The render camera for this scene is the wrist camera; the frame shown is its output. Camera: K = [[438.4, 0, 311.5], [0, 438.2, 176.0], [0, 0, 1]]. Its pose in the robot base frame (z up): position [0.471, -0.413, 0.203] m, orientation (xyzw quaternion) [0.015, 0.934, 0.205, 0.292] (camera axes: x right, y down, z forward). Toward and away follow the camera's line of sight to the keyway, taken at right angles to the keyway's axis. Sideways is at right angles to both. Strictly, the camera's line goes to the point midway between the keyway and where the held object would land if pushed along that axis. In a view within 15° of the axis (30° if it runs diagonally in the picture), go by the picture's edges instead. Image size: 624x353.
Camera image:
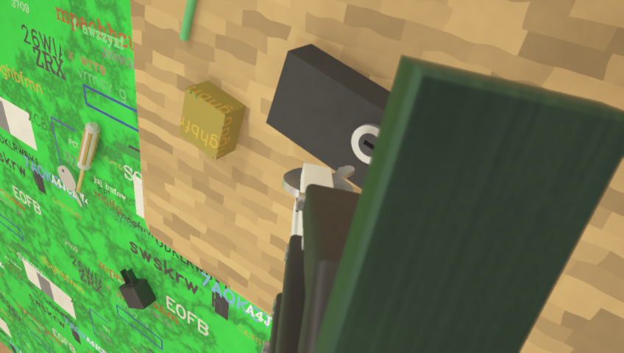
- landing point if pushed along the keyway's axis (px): (363, 158)
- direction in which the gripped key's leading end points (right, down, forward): [0.48, -0.24, 0.84]

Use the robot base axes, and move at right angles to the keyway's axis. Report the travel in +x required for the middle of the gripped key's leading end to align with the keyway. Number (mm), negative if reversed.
-4.2

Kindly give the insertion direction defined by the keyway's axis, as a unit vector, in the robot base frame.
[0.00, 0.00, -1.00]

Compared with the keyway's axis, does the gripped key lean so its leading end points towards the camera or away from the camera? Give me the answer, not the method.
away

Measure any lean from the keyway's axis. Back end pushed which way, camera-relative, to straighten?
Away from the camera.

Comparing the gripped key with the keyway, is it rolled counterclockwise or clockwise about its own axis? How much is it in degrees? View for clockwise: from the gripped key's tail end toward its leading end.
counterclockwise, 13°
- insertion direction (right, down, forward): [0.54, -0.39, 0.74]

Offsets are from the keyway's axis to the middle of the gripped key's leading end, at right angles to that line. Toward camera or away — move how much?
7.7 mm toward the camera.

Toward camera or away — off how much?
7.7 mm away from the camera.
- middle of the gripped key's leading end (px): (351, 168)
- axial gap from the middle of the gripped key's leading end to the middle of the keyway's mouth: 12.7 mm
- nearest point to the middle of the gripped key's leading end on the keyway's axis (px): (357, 154)
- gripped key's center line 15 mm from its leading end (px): (337, 175)
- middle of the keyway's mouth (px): (369, 145)
